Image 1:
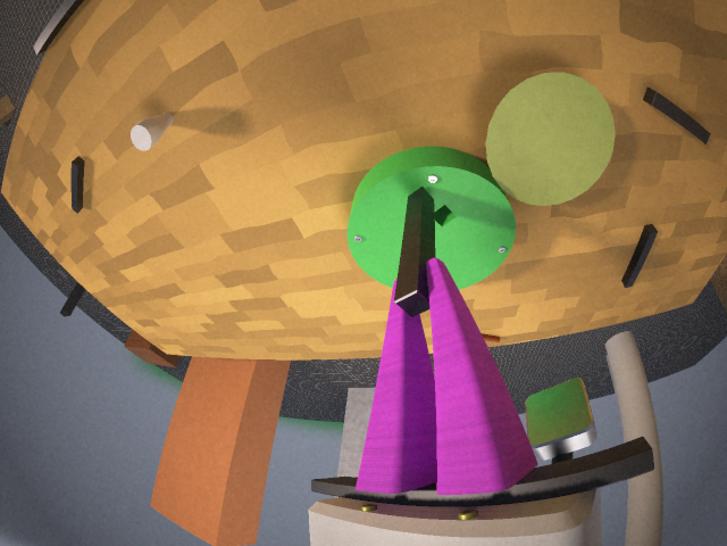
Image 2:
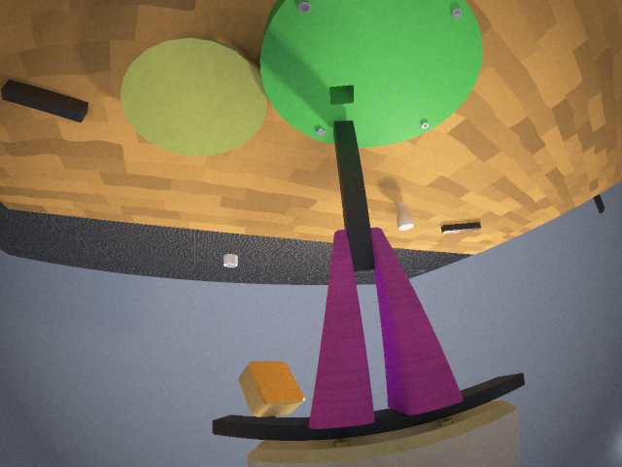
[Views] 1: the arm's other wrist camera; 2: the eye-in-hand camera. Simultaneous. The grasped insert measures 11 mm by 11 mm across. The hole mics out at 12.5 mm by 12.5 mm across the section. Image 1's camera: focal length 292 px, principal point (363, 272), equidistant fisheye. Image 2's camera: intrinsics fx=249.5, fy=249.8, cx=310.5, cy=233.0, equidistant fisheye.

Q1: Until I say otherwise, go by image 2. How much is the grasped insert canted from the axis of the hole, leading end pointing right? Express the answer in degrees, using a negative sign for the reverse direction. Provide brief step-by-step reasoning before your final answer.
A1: Leading end at (342, 126)
50 mm back along its center line: (354, 205)
If it were straight, that would be at (357, 199)
The difference has a component of 4.8 px left
At about 2.03 px/mm, that's 4.8 / 2.03 = 2.4 mm
Its rear end leans asin(2.4 / 50) = 3° that way, so its leading end points right
Answer: 3
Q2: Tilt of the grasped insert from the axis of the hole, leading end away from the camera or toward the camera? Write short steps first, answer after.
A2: If it were straight, the grasped insert would be seen about 45° from end-on
It's seen about 52° from end-on
Its rear end leans 52 - 45 = 7° away from the camera, so its leading end points toward the camera
Answer: toward
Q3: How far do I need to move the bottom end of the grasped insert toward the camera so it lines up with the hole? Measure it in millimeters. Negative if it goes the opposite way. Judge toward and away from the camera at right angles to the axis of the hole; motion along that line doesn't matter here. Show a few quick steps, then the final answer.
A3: Image 2: leading end at (342, 126), hole at (341, 95)
Image 1: leading end at (421, 197), hole at (443, 216)
Let g be the gap along the axis, d the offset away from image 2's camera, and s the offset to the right in image 2
s ≈ -3.8 mm
In image 2 it looks 18.0 mm out along the axis: 0.61 g + 0.79 d + 0.02 s = 18.0
In image 1 it looks -13.0 mm out along the axis: 0.63 g - 0.59 d + 0.51 s = -13.0
Solving: g = 2.2 mm, d = 21.1 mm
Answer: 21.1
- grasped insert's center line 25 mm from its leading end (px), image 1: (420, 219)
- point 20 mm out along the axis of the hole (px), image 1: (446, 237)
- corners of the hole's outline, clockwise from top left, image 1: (429, 215), (444, 204), (457, 216), (442, 226)
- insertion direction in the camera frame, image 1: [0.10, -0.76, 0.65]
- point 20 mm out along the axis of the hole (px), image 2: (348, 119)
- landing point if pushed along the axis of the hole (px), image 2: (342, 123)
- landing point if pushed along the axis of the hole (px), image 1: (420, 195)
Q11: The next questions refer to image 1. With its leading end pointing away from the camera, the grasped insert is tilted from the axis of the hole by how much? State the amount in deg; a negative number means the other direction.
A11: 7
